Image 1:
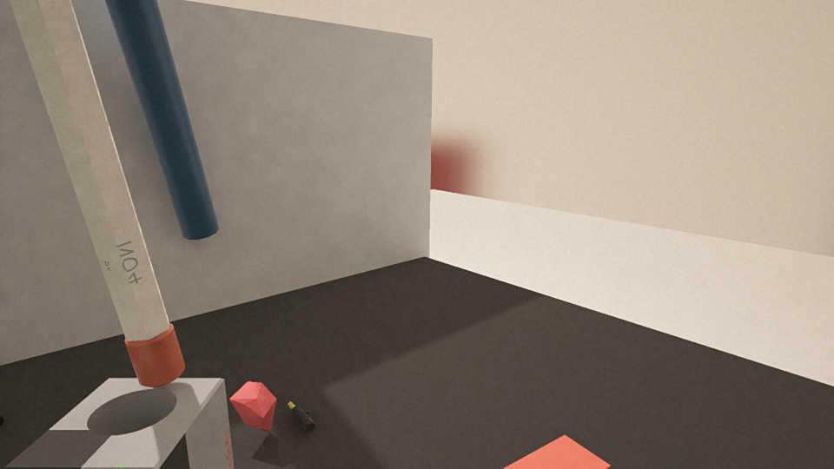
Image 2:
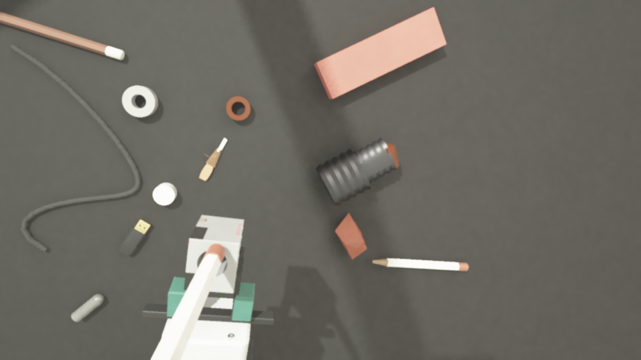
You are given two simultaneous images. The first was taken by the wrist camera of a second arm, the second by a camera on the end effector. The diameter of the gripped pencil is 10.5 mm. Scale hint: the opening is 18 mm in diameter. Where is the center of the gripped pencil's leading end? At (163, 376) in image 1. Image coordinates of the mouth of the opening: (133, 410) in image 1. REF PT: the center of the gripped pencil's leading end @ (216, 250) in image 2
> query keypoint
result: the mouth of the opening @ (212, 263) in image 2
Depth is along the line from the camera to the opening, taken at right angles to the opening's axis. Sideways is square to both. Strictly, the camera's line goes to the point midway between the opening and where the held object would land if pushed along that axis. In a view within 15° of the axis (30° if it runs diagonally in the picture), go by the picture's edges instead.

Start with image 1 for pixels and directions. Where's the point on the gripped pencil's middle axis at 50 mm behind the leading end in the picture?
(100, 181)
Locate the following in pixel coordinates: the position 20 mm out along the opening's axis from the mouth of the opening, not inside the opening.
(120, 330)
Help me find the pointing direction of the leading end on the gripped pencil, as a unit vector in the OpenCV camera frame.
[0.09, 0.94, 0.34]
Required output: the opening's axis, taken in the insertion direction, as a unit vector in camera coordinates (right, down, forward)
[0.00, 0.97, 0.24]
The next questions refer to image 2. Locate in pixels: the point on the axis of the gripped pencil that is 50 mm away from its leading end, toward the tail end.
(193, 301)
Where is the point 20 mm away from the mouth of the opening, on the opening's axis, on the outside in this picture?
(207, 278)
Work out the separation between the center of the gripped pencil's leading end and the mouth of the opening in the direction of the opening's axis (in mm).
2.9 mm
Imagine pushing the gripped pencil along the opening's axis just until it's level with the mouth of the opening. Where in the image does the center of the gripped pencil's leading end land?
(217, 248)
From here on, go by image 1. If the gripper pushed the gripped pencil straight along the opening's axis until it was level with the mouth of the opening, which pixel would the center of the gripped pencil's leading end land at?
(164, 386)
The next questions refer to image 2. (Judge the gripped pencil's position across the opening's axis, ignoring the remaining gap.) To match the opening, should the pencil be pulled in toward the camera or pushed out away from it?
Pushed out
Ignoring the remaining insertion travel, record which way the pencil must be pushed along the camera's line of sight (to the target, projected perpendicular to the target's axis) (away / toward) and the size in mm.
Away, 10.2 mm
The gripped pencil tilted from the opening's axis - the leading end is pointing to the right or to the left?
Right
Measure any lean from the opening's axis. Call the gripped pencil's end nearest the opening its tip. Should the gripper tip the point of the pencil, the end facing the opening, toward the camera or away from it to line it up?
Away from it
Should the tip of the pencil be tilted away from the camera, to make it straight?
Yes
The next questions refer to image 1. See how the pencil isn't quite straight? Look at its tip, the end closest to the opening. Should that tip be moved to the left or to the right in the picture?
Left
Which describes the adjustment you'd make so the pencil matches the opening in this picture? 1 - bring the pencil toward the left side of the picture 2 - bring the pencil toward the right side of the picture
1
